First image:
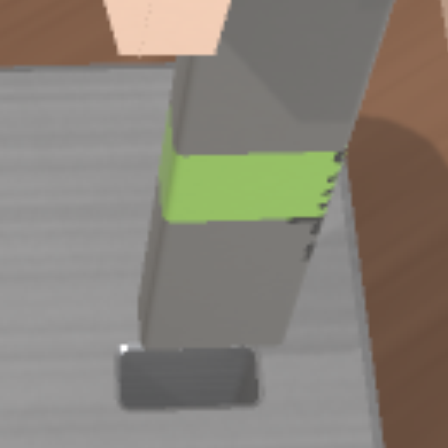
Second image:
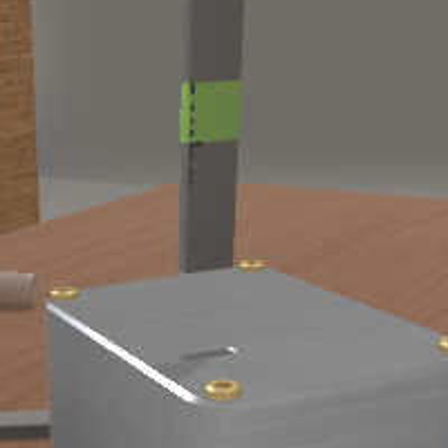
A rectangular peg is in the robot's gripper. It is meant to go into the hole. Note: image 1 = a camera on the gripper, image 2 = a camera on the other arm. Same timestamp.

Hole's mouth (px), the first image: (189, 375)
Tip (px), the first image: (211, 319)
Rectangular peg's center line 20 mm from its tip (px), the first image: (238, 205)
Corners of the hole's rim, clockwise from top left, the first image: (118, 349), (255, 344), (260, 402), (121, 407)
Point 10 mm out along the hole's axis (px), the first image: (200, 329)
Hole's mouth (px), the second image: (207, 353)
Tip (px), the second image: (205, 268)
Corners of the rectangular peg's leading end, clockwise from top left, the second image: (176, 269), (223, 262), (234, 267), (186, 273)
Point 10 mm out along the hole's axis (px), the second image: (209, 301)
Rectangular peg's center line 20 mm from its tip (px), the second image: (209, 155)
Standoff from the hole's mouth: 16.0 mm
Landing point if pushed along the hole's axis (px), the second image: (203, 351)
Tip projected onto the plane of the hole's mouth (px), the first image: (191, 394)
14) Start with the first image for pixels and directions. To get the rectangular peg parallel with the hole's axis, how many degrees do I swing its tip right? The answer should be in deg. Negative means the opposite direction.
0
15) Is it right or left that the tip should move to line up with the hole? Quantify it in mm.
0.5 mm left
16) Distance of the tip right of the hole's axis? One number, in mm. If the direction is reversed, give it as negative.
0.5
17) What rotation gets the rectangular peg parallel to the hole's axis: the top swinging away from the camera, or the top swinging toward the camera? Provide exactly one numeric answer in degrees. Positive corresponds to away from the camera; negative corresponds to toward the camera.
0
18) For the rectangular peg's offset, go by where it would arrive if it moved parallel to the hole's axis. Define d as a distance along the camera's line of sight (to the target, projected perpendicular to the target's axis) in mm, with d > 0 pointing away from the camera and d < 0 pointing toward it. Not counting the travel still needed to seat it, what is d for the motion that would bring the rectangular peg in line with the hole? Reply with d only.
1.3
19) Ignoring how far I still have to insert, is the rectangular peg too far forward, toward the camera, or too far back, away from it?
It's too far forward.
